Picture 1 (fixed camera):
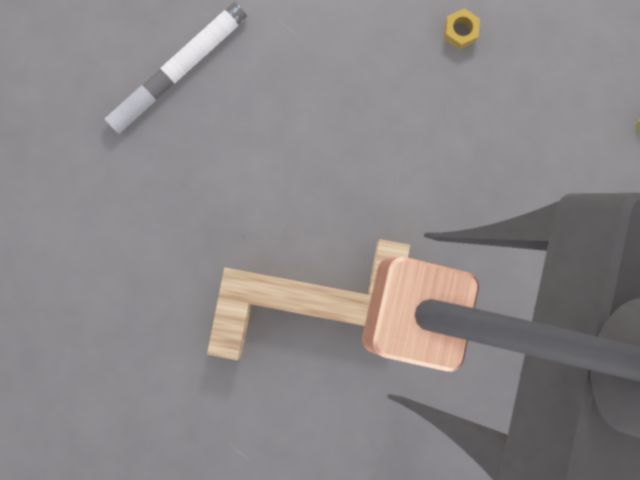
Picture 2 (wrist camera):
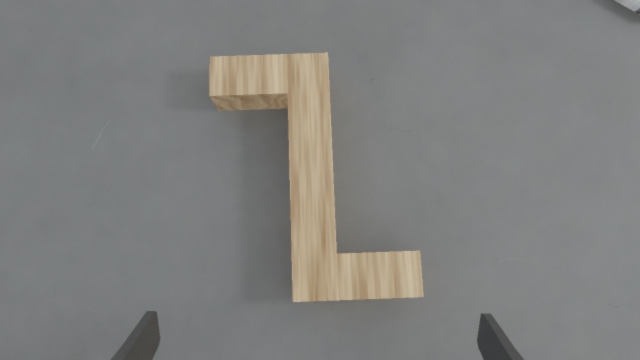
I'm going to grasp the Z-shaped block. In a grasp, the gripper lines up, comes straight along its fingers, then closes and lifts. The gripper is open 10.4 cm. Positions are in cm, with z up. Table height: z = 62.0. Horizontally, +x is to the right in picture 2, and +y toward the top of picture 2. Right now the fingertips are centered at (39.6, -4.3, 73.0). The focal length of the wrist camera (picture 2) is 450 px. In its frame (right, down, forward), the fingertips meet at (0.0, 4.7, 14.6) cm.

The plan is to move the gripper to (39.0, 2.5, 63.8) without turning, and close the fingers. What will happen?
It's held firmly, and lifts cleanly.

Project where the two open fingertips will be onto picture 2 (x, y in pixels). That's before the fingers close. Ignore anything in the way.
(213, 175) and (401, 176)

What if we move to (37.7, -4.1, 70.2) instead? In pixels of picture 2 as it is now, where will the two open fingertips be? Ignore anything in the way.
(134, 310) and (403, 312)

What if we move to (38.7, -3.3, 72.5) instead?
(140, 293) and (446, 295)

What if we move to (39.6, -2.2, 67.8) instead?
(202, 260) and (435, 262)

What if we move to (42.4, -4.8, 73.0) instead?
(245, 341) and (567, 343)

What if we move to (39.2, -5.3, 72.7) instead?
(145, 354) and (464, 356)

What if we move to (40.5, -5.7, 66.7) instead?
(225, 337) and (453, 339)

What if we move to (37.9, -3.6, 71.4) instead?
(128, 298) and (415, 300)
